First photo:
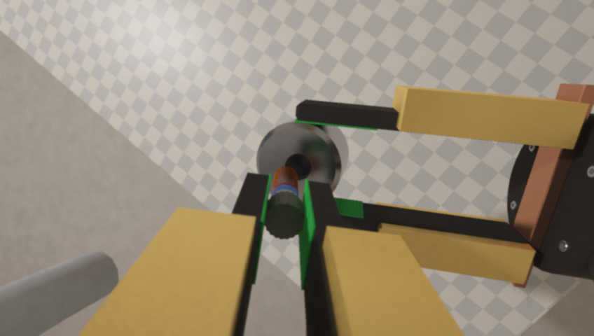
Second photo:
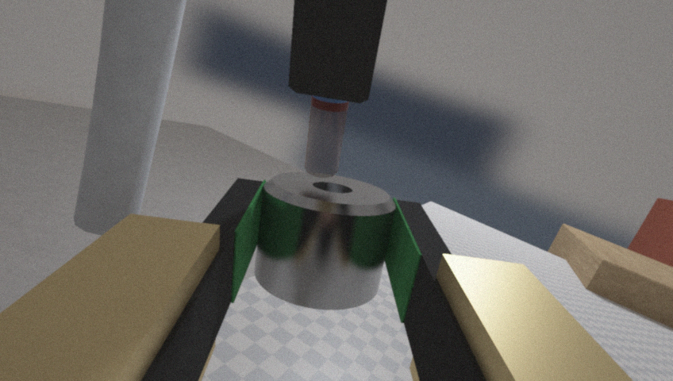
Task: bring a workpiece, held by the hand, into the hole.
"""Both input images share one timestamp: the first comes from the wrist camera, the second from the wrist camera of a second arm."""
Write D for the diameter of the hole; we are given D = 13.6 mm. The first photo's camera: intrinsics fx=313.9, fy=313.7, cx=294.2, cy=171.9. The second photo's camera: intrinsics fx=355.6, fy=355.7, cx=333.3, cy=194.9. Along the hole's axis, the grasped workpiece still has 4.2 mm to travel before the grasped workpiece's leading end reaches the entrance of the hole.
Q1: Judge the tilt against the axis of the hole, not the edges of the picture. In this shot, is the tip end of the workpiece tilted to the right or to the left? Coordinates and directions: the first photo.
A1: It's tilted to the left.
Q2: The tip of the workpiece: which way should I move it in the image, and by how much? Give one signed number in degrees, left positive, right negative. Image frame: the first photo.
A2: -17°
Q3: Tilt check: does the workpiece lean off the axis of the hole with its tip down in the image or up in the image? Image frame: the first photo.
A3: up
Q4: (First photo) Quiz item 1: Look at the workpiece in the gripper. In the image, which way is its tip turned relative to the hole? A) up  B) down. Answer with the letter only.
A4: A
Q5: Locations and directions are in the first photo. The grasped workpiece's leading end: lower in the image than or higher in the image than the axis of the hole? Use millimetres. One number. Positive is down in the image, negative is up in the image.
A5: 4
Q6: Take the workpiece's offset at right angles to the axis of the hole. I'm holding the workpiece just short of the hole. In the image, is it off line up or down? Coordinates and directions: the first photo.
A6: down
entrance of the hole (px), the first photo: (298, 167)
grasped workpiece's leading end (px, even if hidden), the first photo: (285, 176)
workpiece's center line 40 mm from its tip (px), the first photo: (284, 213)
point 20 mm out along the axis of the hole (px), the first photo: (286, 178)
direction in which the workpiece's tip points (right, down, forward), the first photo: [-0.01, -0.33, 0.95]
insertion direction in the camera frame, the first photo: [0.28, -0.27, 0.92]
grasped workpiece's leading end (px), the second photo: (320, 170)
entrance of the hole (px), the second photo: (332, 187)
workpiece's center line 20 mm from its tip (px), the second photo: (328, 114)
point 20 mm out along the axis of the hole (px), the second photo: (342, 127)
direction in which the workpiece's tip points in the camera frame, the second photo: [-0.14, 0.84, 0.52]
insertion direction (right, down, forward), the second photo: [-0.16, 0.96, 0.25]
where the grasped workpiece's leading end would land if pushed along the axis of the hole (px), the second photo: (319, 182)
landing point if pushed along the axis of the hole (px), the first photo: (288, 174)
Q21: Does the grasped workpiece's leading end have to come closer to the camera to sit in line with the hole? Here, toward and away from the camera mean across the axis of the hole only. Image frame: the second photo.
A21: yes
